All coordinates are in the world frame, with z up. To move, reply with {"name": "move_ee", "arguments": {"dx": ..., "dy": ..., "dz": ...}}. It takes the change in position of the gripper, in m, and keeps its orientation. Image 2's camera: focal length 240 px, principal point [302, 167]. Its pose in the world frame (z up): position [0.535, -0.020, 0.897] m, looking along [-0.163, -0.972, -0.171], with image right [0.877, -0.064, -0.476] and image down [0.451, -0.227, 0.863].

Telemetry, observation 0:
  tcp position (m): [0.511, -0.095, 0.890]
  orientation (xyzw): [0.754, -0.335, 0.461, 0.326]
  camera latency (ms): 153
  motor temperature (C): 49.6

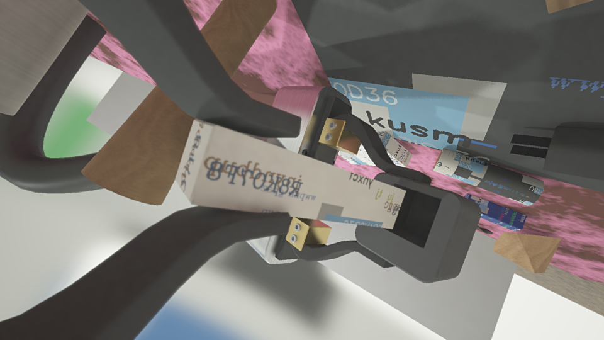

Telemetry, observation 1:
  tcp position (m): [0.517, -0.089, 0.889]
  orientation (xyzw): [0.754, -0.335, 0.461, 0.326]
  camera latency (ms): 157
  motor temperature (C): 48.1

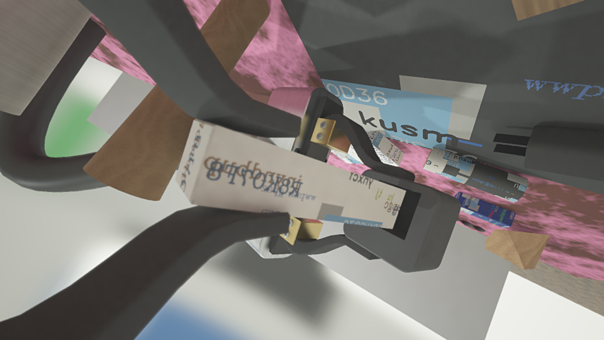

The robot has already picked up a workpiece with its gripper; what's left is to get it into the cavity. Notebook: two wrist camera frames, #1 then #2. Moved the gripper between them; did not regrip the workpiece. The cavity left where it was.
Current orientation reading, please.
[0.754, -0.335, 0.461, 0.326]
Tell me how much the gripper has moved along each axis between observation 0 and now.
[0.006, 0.006, -0.001]
